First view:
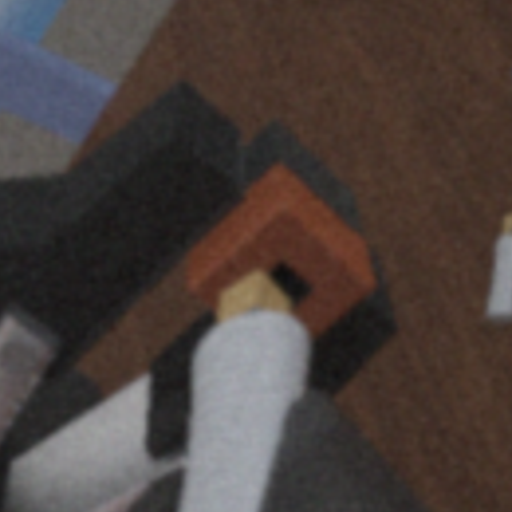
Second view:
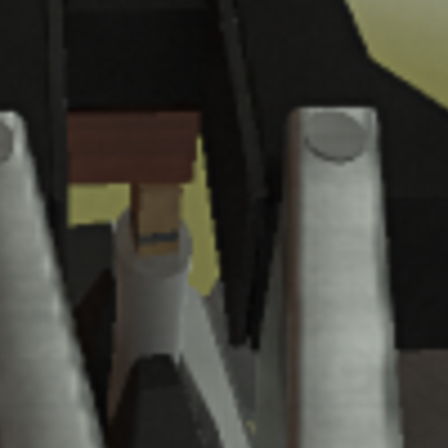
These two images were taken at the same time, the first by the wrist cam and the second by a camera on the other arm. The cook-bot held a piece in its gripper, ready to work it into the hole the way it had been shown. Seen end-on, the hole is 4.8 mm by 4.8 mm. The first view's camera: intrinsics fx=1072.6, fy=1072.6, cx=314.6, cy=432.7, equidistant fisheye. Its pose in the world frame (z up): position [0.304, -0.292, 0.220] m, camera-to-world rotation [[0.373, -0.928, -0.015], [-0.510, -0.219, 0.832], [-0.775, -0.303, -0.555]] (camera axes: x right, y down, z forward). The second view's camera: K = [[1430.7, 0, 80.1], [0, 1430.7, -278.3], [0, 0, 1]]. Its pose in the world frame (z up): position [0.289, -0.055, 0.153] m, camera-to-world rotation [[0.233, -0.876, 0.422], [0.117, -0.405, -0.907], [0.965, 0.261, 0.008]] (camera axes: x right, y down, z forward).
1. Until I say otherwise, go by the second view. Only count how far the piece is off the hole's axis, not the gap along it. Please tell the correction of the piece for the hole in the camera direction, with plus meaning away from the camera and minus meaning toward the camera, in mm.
-0.9 mm
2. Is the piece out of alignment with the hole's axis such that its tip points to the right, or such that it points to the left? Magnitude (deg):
1° left
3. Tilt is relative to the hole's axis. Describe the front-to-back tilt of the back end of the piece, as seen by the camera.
Leaning toward the camera
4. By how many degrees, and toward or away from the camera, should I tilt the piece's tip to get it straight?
5 degrees, toward the camera.
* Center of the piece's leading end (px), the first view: (255, 296)
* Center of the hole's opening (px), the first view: (281, 289)
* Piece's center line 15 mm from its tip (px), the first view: (247, 401)
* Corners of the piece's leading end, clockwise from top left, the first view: (221, 291), (260, 267), (289, 300), (251, 323)
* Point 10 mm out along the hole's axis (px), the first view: (285, 345)
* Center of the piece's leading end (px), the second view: (157, 175)
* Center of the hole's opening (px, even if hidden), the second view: (120, 134)
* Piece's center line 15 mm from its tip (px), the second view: (150, 280)
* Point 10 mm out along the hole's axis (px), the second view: (116, 201)
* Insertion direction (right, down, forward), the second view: [0.02, -0.85, -0.53]
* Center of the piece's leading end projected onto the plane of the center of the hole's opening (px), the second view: (160, 131)
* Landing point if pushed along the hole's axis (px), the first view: (254, 262)
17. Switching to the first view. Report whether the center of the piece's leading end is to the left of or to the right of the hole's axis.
Left
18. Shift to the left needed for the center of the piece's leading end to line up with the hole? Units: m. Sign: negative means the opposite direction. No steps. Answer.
-0.0025
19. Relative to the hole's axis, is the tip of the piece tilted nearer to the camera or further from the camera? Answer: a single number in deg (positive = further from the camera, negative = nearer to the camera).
-4
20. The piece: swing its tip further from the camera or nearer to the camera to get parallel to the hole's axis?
Further
